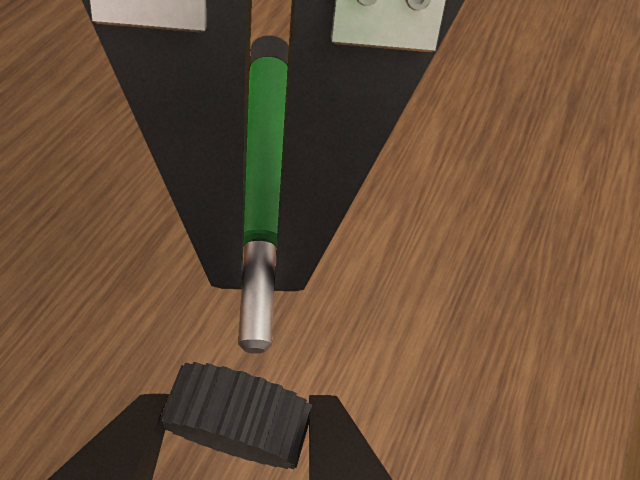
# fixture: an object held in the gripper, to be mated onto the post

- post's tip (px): (254, 350)
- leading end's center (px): (246, 389)
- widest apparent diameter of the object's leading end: 128 px
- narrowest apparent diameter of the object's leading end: 27 px
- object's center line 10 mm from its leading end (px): (232, 429)
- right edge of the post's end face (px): (264, 351)
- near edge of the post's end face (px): (254, 347)
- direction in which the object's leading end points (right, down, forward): [0.27, -0.84, 0.47]
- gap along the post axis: 0.0048 m
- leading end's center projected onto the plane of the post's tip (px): (248, 369)
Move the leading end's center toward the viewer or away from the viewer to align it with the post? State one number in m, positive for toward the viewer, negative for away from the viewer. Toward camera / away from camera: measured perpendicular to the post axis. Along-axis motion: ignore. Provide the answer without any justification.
0.0176
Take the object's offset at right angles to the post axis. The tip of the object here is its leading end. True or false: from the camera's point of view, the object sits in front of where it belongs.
False
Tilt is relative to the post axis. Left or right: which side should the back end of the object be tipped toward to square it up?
Right
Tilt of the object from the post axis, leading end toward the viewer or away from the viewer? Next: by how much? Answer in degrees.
0°
